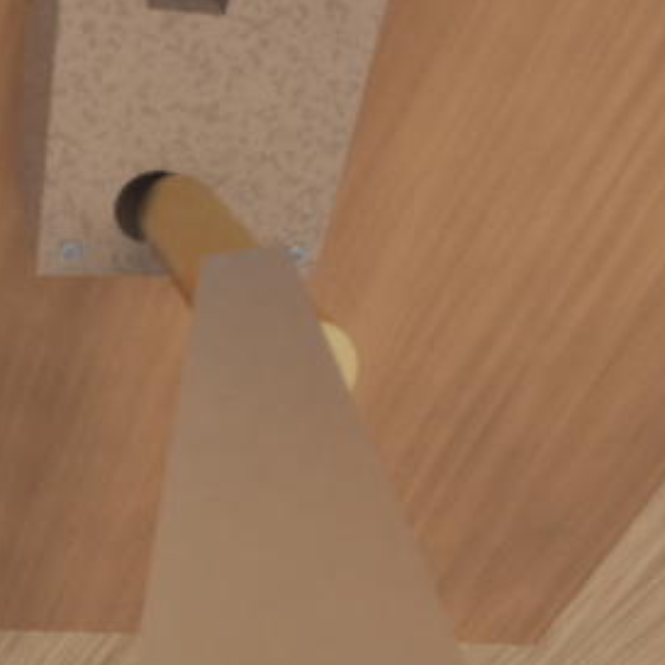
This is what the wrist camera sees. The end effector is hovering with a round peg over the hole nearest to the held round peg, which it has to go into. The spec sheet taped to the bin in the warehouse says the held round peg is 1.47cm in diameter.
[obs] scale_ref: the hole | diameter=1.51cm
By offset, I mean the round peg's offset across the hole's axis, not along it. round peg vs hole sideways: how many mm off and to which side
3 mm, right

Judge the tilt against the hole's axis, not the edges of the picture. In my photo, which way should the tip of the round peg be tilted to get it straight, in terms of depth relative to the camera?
Toward the camera

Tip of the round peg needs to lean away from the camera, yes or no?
No

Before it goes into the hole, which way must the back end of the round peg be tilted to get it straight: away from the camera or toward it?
The back end must be tilted 12° away from the camera.

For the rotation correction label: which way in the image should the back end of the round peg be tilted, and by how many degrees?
Left, 5°

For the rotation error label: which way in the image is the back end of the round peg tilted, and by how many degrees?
Right, 5°
